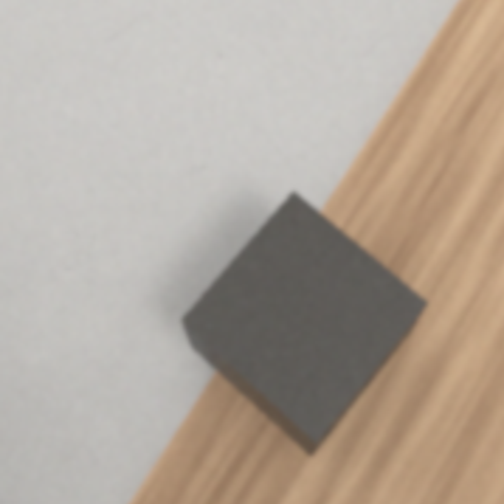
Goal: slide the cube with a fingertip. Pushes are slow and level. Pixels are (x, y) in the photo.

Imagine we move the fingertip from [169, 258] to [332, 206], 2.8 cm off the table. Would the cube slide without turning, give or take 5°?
No.
